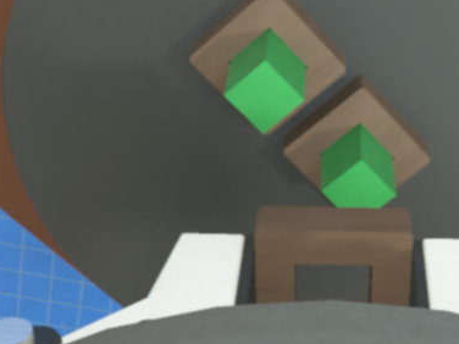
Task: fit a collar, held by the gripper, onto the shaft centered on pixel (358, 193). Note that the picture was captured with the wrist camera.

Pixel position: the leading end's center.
[333, 269]

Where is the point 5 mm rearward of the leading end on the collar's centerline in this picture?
[333, 293]

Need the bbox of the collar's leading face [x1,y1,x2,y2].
[257, 204, 410, 329]

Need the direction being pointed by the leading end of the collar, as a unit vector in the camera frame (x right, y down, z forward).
[-0.05, -0.56, 0.83]

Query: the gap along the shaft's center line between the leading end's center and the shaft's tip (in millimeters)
38.6

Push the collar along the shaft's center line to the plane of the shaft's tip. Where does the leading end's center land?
[332, 128]

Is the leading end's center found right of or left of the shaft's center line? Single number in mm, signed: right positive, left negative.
-3.8

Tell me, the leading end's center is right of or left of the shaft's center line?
Left

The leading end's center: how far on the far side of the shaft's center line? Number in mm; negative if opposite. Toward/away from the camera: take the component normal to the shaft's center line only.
-11.2

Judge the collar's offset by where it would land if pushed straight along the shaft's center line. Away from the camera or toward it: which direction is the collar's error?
Toward the camera.
